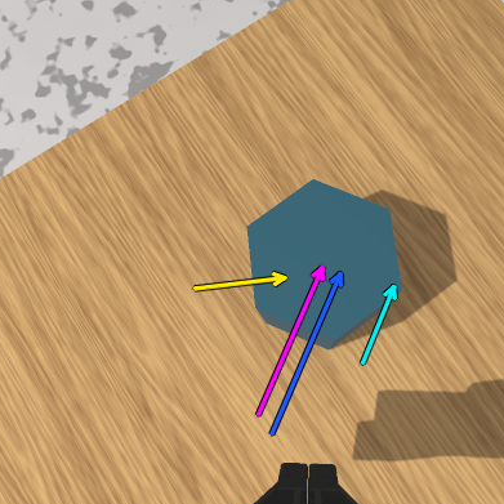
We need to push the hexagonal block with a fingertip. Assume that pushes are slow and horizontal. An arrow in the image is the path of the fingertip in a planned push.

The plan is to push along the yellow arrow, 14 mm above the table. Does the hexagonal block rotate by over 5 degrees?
No
